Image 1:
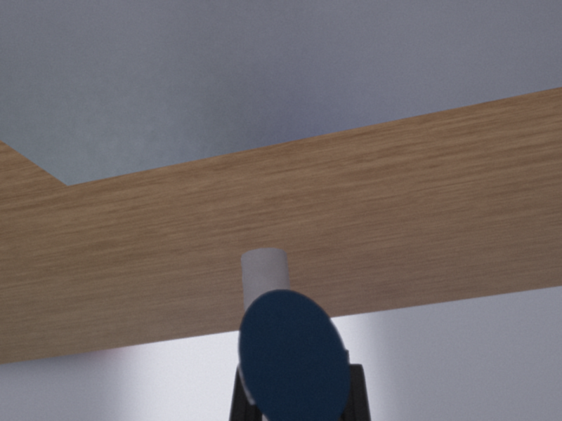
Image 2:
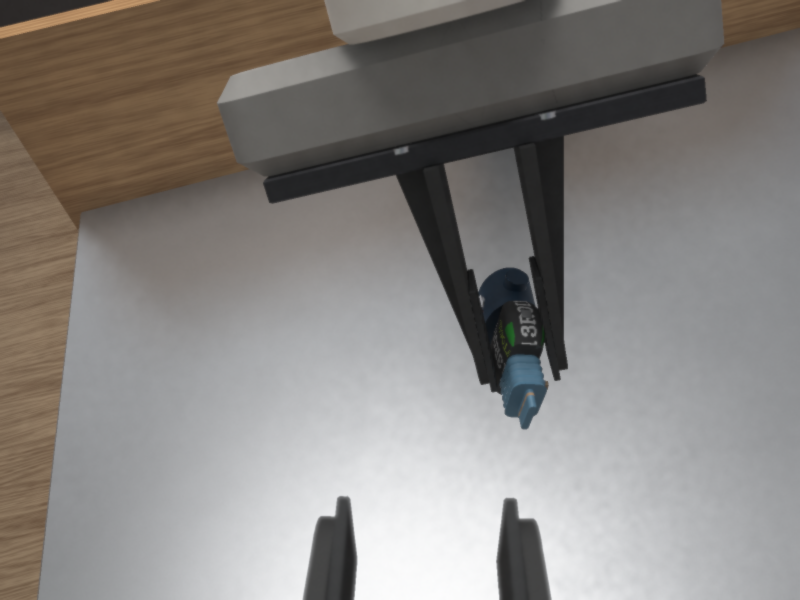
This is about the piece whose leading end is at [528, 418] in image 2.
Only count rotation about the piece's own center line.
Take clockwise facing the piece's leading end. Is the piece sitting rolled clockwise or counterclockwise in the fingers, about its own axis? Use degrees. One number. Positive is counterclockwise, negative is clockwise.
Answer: -21
